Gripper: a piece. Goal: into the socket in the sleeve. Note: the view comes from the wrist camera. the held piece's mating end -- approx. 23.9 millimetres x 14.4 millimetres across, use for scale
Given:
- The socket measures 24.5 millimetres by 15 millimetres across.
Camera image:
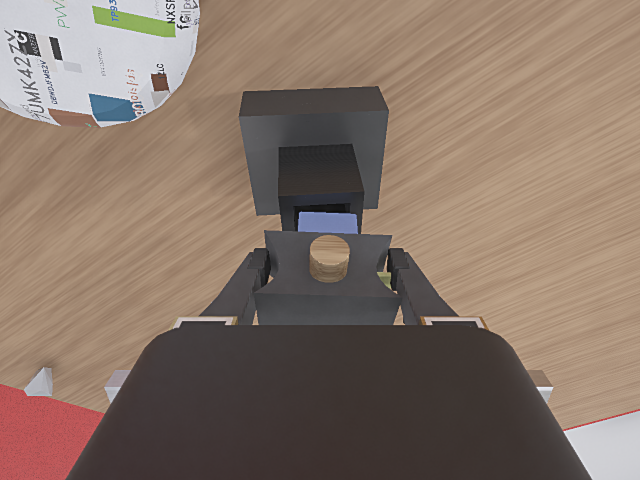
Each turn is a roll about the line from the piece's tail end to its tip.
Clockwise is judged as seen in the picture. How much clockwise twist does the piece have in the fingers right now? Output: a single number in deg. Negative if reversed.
3
